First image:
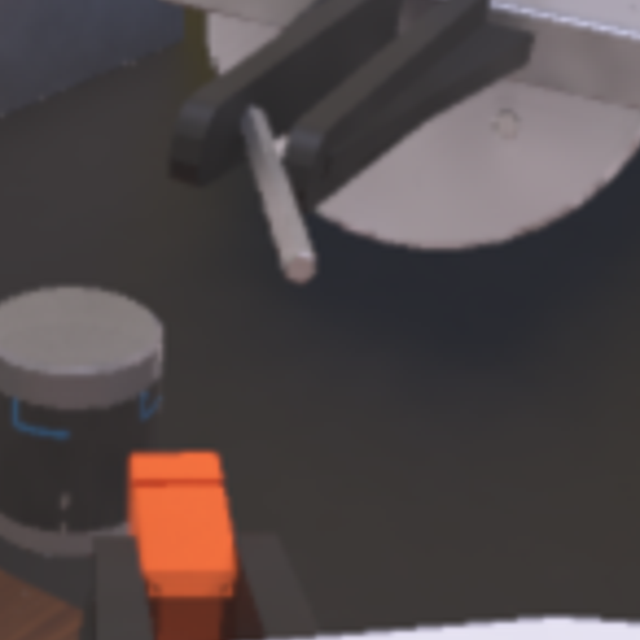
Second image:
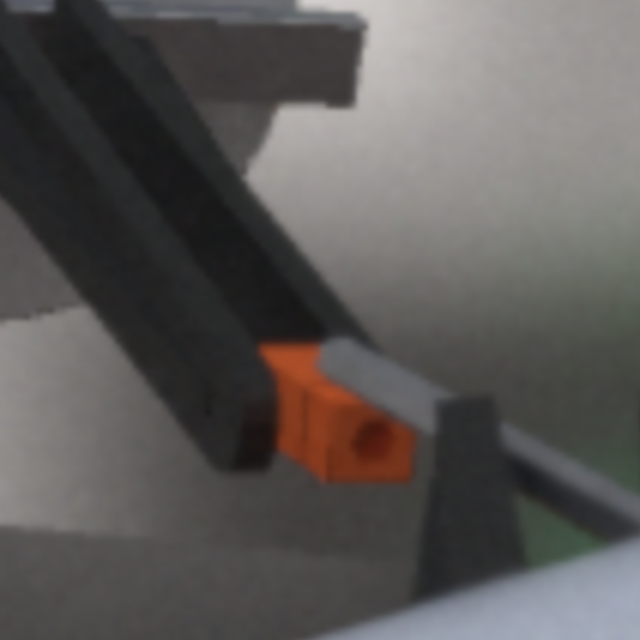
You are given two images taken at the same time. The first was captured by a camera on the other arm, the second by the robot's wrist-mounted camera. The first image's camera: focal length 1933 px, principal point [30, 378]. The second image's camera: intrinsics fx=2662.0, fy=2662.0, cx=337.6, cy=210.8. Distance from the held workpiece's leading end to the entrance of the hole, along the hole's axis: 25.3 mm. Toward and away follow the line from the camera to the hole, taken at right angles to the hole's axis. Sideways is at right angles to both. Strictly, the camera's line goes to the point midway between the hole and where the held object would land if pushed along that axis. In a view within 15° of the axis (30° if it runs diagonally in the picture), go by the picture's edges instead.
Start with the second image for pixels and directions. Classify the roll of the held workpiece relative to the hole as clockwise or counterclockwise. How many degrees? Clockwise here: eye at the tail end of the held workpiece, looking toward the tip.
Unclear from this view: probably between 3 degrees clockwise and 27 degrees counterclockwise. I'd look again from closer, or from another side.
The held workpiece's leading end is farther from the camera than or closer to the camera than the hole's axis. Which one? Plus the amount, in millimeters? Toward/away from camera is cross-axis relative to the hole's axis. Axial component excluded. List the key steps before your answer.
The second image: tip at [336, 358], hole at [373, 441]
The first image: tip at [300, 268], hole at [172, 487]
Let g be the gap along the axis, d the offset away from the second image's camera, and s the offset downward in the second image
s ≈ -4.3 mm
In the second image it looks -5.8 mm out along the axis: 0.45 g + 0.89 d + 0.02 s = -5.8
In the first image it looks 21.6 mm out along the axis: 0.47 g - 0.32 d - 0.82 s = 21.6
Solving: g = 25.4 mm, d = -19.2 mm
=> 19.2 mm closer
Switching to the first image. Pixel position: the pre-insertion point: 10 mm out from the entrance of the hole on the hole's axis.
[167, 441]
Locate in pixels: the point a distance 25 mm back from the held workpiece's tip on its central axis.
[274, 190]
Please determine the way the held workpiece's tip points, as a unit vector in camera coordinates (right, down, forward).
[-0.01, 0.42, -0.91]
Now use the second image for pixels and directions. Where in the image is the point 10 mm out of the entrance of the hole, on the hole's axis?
[418, 469]
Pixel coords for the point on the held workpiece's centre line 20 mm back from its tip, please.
[440, 417]
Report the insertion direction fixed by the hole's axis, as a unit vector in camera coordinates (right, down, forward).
[-0.37, -0.16, 0.92]
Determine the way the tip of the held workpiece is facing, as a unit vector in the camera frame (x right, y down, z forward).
[-0.37, -0.16, 0.92]
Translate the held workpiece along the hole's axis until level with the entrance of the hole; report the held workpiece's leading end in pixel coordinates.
[227, 297]
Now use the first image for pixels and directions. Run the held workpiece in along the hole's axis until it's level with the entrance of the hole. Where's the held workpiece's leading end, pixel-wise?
[332, 366]
